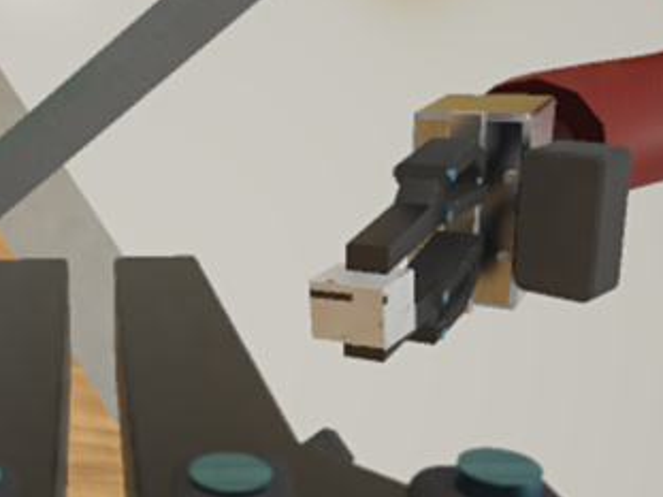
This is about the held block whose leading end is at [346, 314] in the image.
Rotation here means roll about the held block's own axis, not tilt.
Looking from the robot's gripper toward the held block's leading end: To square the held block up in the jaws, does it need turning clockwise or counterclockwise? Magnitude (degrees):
5° counterclockwise

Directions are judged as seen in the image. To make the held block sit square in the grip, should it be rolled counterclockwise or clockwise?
Clockwise

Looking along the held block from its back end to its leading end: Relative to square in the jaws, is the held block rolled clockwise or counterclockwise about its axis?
Clockwise
